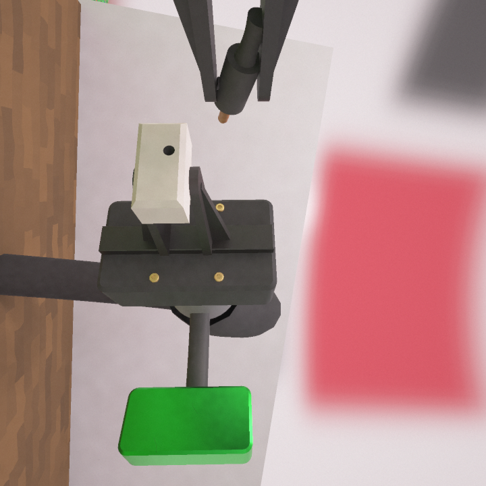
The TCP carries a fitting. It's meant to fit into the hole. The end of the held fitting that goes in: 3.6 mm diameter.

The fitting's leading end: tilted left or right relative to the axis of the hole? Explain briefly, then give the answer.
Leading end at (222, 120)
30 mm back along its center line: (246, 55)
If it were straight, that would be at (216, 49)
The difference has a component of 27.7 px right
At about 3.57 px/mm, that's 27.7 / 3.57 = 7.8 mm
Its rear end leans asin(7.8 / 30) = 15° that way, so its leading end points left
Final answer: Left
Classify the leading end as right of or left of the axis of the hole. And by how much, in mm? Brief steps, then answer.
Leading end at (222, 120), hole at (168, 150)
Gap along the axis ≈ 2.1 mm
Pushed straight in, it lands at (222, 124)
Its miss has a component of 57.7 px right
Scale that way ≈ 2.79 px/mm
Offset = 57.7 / 2.79 = 20.7 mm
Final answer: 20.7 mm right
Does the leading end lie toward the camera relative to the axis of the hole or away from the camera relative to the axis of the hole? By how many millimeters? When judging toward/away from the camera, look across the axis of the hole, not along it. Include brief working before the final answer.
Leading end at (222, 120), hole at (168, 150)
Gap along the axis ≈ 2.1 mm
Pushed straight in, it lands at (222, 124)
Its miss has a component of 16.7 px away from the camera
Scale that way ≈ 2.37 px/mm
Offset = 16.7 / 2.37 = 7.0 mm
Final answer: 7.0 mm away
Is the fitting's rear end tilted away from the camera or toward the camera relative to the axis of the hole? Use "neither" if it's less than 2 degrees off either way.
Toward
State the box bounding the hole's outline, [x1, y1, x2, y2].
[163, 145, 174, 155]
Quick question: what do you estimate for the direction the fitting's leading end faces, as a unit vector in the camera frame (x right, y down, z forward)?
[-0.28, 0.26, 0.92]
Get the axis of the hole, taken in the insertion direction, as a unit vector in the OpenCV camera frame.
[-0.01, 0.30, 0.95]
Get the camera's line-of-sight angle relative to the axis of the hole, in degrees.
35
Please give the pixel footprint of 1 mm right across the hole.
2.8
